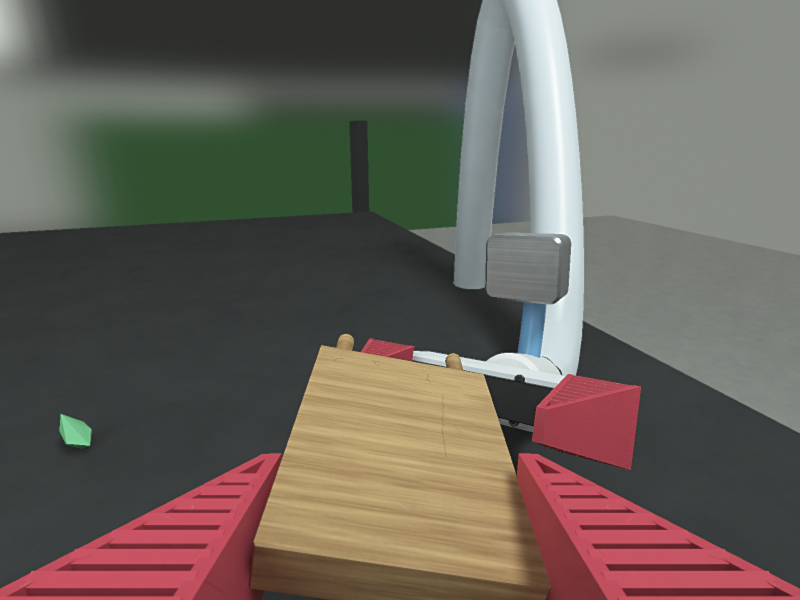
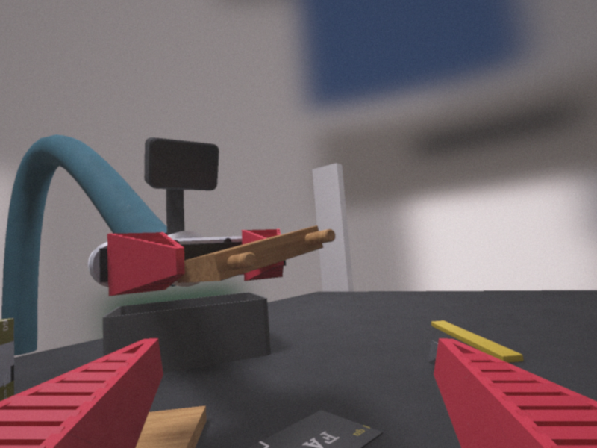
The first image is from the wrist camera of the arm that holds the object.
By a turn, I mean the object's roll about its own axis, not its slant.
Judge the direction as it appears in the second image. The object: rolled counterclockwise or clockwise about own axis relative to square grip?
Counterclockwise

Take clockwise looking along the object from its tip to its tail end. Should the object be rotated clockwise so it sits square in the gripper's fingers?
Yes

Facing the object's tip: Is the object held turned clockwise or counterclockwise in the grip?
Counterclockwise

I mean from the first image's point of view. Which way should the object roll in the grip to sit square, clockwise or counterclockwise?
Counterclockwise
